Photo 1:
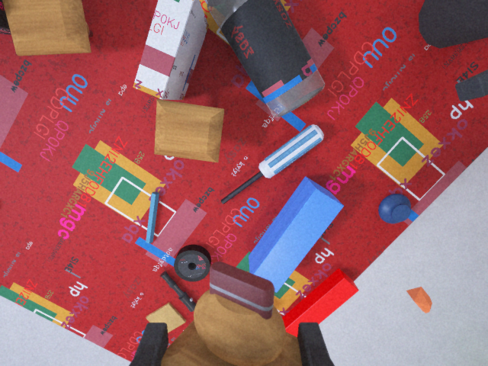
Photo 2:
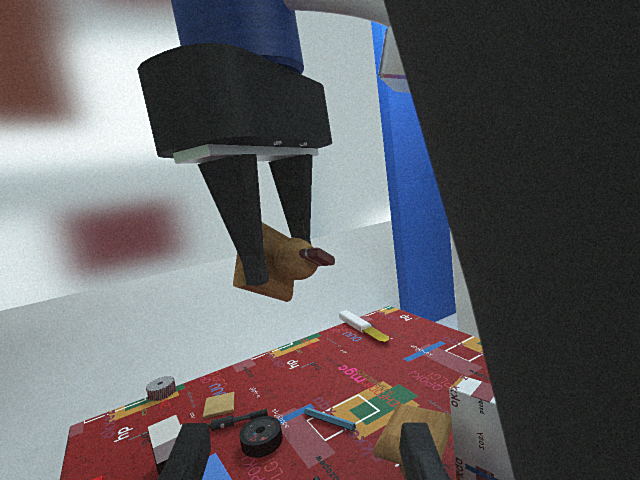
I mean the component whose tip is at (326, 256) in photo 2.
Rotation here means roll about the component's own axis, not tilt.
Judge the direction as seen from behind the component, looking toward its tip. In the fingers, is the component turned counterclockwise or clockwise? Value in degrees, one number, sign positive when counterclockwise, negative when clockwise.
30

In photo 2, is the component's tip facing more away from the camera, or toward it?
Toward
